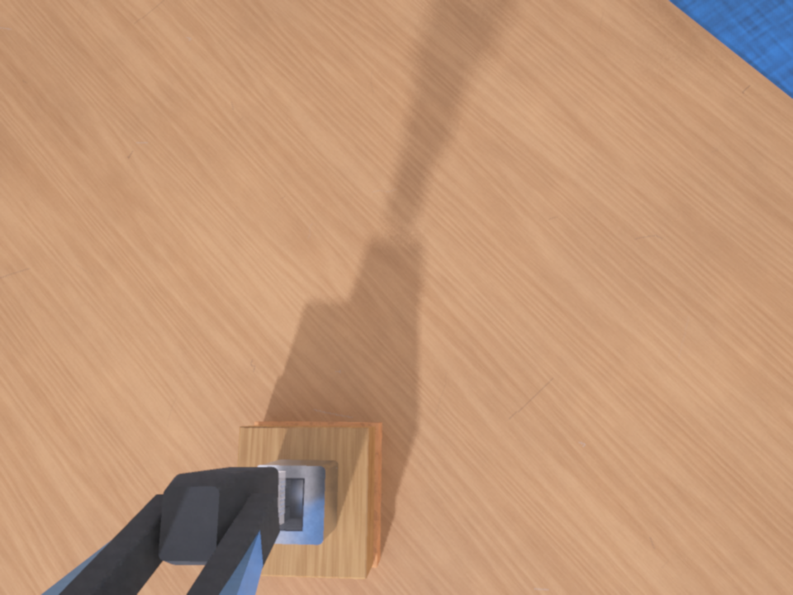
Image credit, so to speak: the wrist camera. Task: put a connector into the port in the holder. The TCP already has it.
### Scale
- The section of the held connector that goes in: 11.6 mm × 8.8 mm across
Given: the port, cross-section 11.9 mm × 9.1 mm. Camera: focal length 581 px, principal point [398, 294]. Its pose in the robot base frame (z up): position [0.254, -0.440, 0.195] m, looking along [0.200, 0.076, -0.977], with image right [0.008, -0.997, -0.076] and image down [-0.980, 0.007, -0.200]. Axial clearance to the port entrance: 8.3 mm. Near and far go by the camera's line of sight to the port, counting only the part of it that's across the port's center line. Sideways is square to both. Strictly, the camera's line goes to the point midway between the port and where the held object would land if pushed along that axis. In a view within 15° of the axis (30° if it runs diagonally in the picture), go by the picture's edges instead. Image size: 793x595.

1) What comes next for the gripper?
Swing the connector's tail end 3° toward the bottom of the picture, pivoting on its leading end. Shift the connector 4 mm toward the bottom of the picture. Then slide it straight in.

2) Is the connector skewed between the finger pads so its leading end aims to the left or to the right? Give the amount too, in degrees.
1° right

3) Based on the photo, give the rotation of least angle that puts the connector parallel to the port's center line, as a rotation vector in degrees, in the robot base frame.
[1, -2, 0]

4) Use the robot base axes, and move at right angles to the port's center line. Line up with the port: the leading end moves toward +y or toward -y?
-y

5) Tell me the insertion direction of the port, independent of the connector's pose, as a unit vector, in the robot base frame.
[0.00, 0.00, -1.00]

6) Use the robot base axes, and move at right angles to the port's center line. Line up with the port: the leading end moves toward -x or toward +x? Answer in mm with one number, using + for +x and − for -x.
-3

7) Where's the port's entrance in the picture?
[288, 504]

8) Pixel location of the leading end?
[271, 496]

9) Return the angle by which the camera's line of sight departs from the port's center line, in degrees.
17

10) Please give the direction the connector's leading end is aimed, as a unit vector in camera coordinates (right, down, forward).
[0.10, 0.24, 0.97]

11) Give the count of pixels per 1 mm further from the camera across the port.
4.0

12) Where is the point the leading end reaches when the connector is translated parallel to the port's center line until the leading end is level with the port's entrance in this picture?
[281, 492]
